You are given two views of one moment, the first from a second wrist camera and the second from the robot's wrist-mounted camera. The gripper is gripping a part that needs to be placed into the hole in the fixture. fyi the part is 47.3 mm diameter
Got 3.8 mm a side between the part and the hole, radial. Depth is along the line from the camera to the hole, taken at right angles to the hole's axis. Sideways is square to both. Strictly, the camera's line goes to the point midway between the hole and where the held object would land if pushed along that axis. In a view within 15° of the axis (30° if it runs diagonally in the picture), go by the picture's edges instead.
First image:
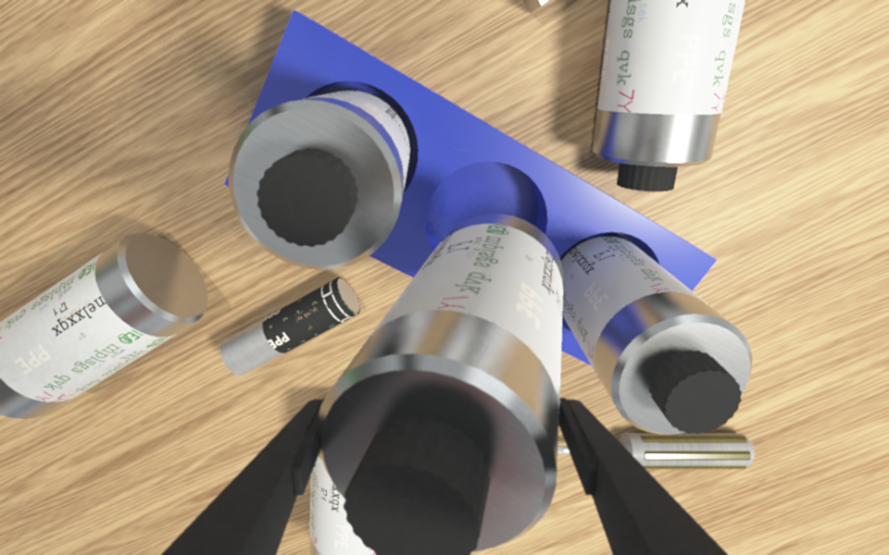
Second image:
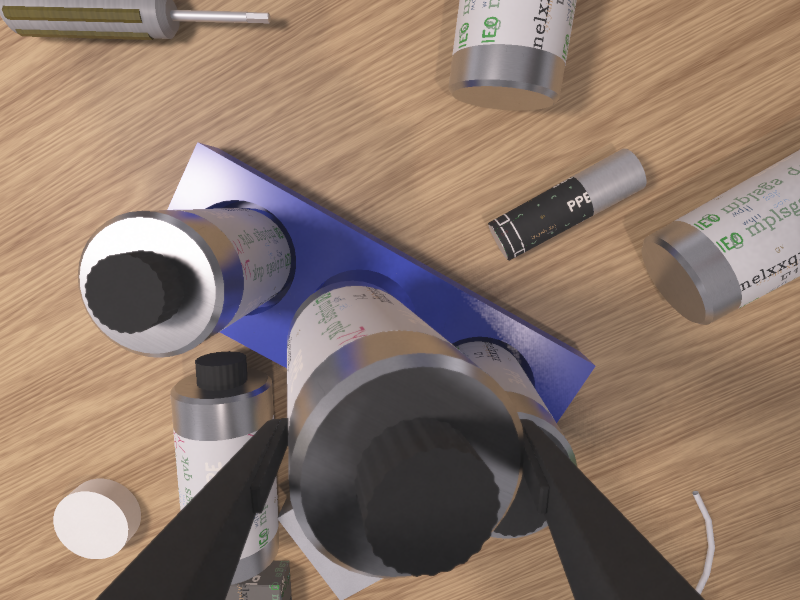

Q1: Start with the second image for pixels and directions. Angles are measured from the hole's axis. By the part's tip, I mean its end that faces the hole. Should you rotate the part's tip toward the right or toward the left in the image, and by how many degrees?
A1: Toward the right, 14°
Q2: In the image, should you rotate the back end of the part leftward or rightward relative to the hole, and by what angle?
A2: Leftward, 14°
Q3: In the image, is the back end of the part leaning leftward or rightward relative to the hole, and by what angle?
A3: Rightward, 14°
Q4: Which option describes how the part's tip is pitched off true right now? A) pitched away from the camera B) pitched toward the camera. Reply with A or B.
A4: A
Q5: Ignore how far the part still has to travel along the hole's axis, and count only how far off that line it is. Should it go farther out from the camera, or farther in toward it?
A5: Farther out from the camera, 6.2 mm.
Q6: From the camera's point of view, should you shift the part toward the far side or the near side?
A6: The far side
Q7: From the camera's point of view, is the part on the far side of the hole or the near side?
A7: The near side
